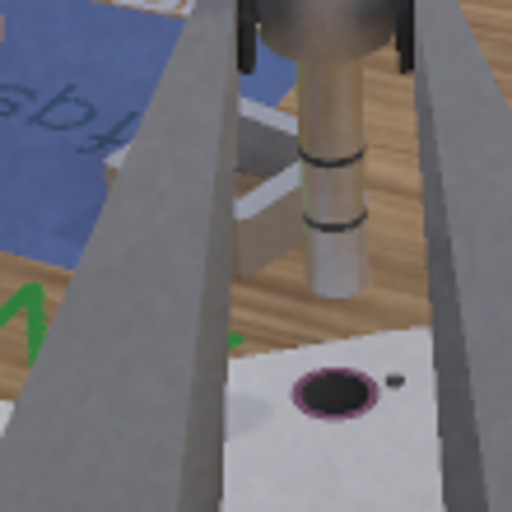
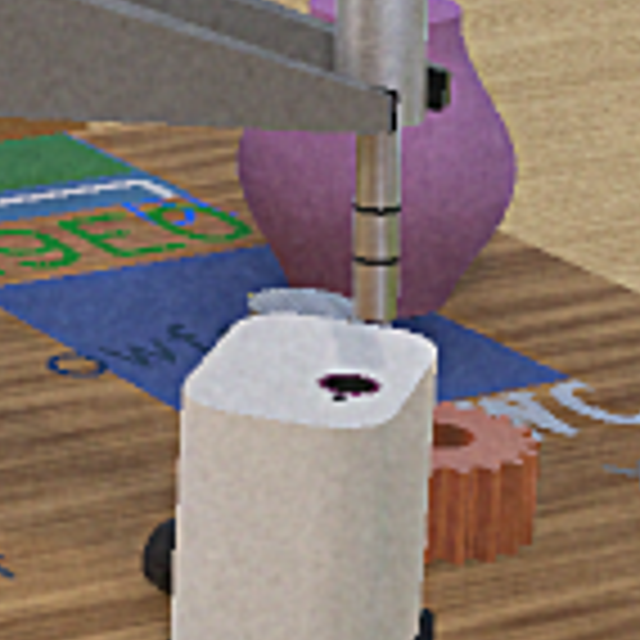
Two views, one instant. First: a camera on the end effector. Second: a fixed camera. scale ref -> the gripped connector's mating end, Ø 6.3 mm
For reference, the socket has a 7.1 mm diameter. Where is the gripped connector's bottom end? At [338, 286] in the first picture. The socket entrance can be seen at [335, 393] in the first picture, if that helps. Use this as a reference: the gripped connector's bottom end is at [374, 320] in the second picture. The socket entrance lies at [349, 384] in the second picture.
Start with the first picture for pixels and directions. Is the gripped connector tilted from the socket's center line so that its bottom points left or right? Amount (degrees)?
1 deg right
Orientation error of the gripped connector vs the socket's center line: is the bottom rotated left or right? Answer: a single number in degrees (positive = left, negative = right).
-1
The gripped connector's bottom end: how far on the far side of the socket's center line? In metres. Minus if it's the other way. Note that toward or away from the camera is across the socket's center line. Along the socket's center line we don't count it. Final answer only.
0.004
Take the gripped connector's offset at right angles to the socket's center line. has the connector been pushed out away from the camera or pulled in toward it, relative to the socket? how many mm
pushed out away from the camera, 4 mm
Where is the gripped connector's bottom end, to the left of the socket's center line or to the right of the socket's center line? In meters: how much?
0.000 m
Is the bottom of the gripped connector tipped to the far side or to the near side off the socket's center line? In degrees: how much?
3 deg to the far side
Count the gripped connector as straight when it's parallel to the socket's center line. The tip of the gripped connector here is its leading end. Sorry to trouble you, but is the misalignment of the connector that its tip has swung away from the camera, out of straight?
Yes
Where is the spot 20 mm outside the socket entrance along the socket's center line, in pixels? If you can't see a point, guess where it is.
[333, 229]
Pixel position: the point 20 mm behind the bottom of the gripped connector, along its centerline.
[330, 119]
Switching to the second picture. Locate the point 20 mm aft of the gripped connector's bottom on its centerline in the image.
[377, 185]
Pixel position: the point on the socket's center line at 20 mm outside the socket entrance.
[357, 253]
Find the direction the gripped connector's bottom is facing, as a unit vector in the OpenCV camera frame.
[0.02, 0.98, 0.18]
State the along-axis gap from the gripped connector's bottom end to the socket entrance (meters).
0.011
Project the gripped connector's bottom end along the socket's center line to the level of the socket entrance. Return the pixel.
[370, 391]
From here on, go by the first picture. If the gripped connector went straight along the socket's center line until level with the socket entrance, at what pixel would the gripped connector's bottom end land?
[339, 372]
